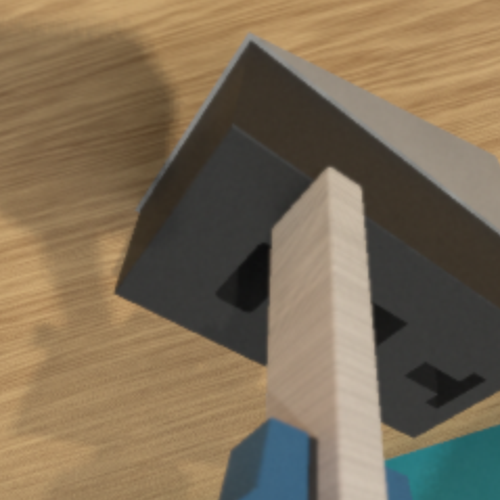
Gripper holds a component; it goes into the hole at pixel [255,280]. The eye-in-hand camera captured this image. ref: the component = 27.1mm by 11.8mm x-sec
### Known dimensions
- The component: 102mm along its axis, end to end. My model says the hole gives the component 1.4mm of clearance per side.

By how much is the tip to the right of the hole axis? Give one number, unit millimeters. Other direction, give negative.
15
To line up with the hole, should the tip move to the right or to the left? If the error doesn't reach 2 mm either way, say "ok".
Left
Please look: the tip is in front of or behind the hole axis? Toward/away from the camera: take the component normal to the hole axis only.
In front
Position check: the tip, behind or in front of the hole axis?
In front
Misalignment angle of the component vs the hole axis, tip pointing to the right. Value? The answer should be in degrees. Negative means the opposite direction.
-4
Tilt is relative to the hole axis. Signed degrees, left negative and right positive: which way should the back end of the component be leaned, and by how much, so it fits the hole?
-4°
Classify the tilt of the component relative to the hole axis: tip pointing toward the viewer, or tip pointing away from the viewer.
Toward
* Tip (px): (315, 210)
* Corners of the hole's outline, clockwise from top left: (262, 240), (301, 263), (250, 314), (212, 295)
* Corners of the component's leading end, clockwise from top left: (328, 165), (363, 188), (303, 249), (270, 231)
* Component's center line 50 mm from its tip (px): (318, 354)
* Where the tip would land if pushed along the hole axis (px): (315, 206)
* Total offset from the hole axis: 35 mm
